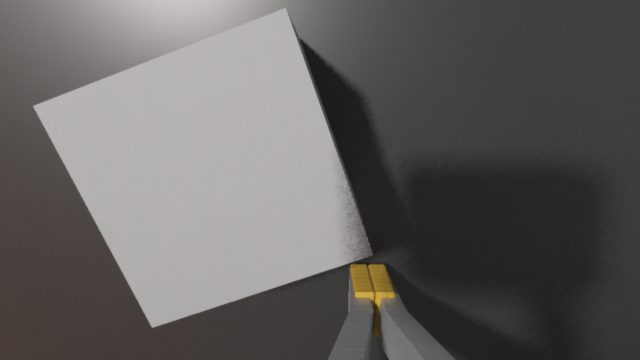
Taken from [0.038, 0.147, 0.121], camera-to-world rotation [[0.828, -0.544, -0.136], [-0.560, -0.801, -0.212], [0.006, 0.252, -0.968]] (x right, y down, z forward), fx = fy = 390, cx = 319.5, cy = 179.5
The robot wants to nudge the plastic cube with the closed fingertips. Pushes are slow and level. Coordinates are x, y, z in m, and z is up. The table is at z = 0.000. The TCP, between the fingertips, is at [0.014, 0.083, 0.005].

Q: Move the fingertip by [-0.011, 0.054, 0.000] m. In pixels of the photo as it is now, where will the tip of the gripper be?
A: [243, 170]

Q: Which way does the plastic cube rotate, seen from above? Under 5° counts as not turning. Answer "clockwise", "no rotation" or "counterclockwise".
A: clockwise
